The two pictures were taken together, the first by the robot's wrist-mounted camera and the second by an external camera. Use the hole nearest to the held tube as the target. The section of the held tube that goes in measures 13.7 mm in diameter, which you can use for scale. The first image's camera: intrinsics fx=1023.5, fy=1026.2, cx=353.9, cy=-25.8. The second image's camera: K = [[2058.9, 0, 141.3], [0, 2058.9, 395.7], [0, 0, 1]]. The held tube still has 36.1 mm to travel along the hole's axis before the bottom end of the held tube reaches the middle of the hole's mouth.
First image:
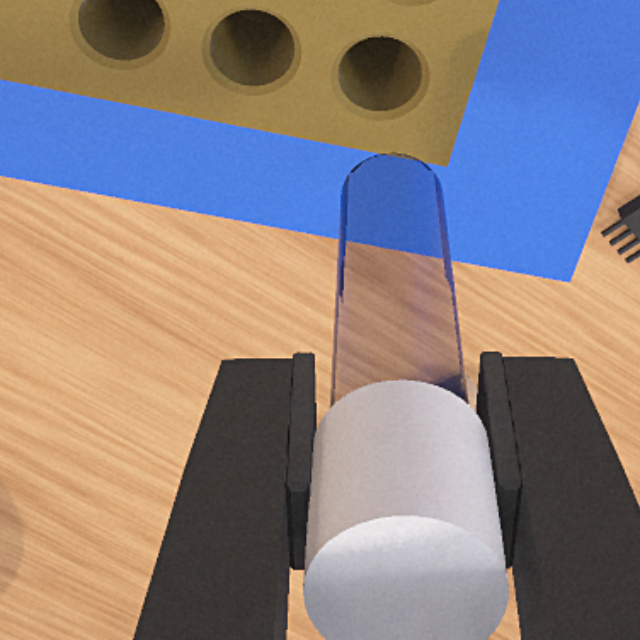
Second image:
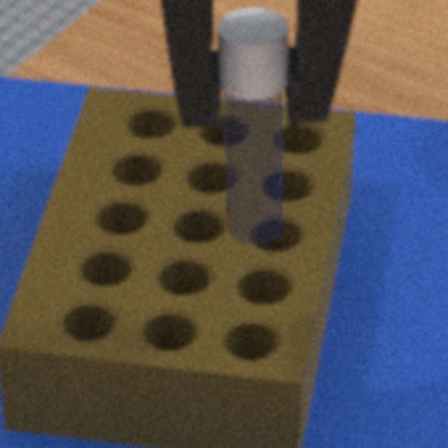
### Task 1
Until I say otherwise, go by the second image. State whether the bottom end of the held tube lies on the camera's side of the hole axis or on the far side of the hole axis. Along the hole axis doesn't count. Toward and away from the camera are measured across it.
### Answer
far side
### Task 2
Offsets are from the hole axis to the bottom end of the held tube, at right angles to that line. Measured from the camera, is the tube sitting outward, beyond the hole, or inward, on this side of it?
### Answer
Outward
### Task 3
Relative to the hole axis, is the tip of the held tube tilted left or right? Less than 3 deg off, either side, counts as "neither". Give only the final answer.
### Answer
neither
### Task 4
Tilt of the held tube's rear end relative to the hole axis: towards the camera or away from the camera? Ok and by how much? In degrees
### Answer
3 deg away
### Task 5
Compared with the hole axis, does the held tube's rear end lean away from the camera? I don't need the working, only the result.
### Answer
yes
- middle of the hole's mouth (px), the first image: (380, 77)
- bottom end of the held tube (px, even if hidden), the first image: (391, 194)
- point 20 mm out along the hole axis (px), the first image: (383, 141)
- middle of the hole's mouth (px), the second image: (251, 338)
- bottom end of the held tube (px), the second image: (254, 229)
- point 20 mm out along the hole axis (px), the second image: (252, 281)
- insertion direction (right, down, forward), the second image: [0.02, 0.71, 0.71]
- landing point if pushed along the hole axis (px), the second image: (252, 334)
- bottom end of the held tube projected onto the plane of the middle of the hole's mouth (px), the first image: (383, 68)
